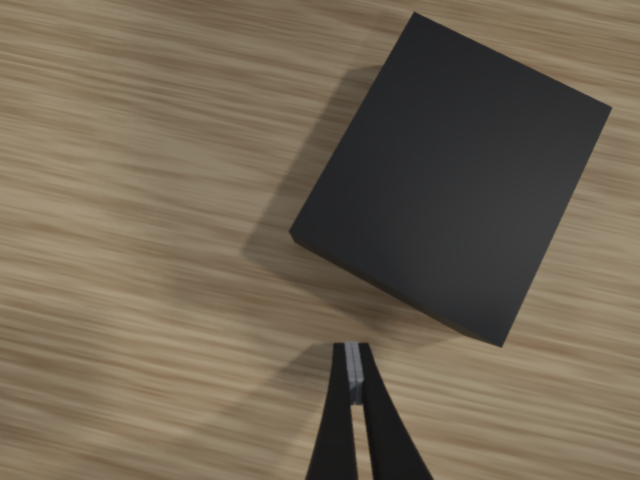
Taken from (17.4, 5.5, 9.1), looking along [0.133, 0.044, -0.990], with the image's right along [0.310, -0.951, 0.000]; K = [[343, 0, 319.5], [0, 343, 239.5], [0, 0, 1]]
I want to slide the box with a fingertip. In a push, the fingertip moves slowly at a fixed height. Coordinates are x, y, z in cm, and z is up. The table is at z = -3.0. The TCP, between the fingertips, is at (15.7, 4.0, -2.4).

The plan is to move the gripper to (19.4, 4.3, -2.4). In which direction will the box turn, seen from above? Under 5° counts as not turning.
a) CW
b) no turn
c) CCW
a
